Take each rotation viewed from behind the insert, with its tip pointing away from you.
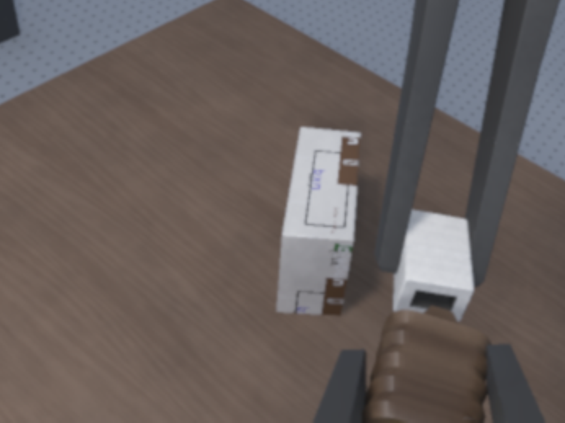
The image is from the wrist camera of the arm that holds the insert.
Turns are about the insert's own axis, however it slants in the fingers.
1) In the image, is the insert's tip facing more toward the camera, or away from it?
Away
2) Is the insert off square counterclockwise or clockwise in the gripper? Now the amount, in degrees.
Clockwise, 15°
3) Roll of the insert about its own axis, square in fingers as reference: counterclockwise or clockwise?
Clockwise
